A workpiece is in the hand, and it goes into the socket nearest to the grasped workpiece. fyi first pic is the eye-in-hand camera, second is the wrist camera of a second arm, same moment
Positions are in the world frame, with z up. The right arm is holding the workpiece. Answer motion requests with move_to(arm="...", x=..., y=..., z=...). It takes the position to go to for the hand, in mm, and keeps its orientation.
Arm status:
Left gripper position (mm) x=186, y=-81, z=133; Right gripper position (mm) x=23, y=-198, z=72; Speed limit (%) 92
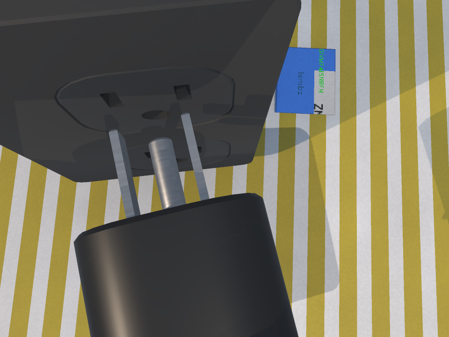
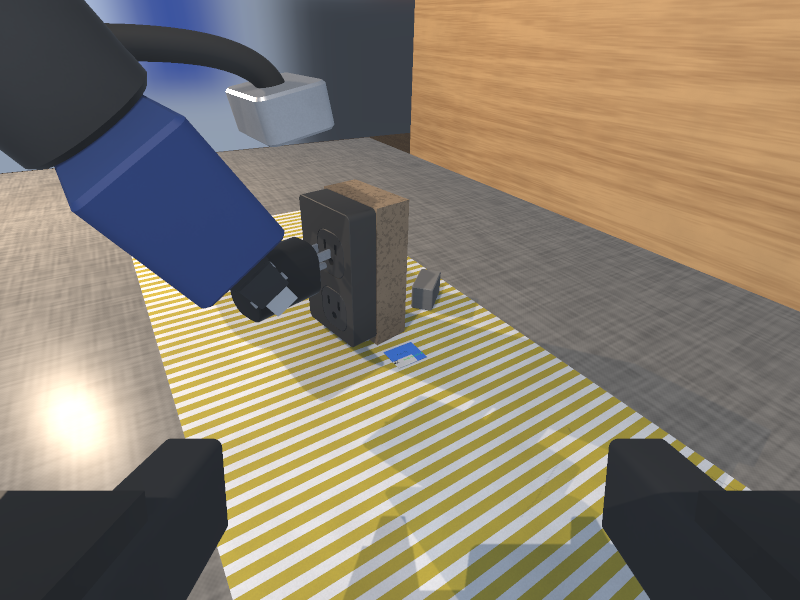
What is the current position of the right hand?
x=23, y=-198, z=72
